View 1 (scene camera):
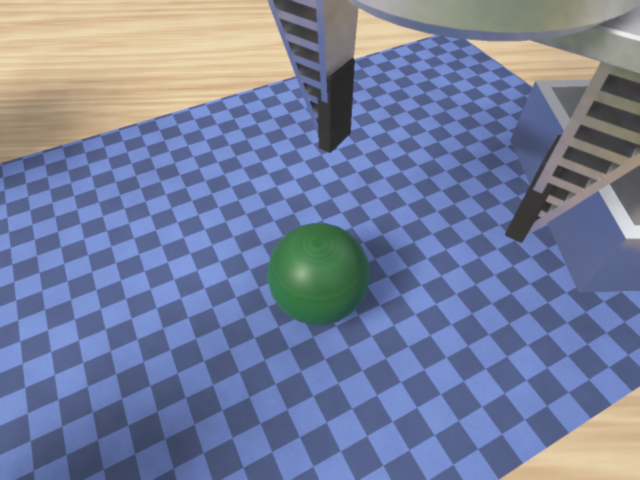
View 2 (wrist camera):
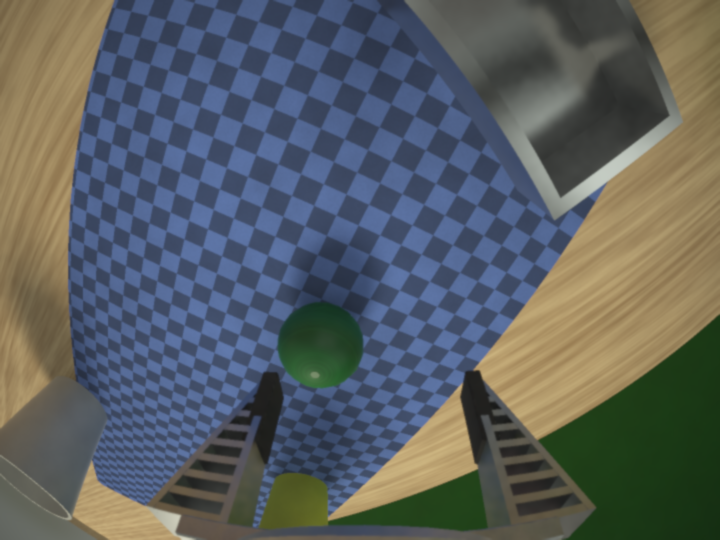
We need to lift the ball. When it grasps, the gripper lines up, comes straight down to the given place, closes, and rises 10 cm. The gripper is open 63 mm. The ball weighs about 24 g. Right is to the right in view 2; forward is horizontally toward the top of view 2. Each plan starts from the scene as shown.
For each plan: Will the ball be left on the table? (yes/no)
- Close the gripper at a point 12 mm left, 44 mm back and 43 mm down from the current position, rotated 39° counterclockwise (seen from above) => yes
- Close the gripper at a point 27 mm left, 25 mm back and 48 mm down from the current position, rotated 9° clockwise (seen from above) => no
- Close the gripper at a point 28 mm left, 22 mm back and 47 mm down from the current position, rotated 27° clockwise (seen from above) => no
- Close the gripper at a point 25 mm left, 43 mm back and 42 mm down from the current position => yes
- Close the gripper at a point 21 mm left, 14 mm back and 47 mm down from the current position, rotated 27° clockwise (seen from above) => no
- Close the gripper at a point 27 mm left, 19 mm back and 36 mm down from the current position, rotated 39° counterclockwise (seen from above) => yes
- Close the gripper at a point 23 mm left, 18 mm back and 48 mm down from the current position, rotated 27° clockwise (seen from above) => no
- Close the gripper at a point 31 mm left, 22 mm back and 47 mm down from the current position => no
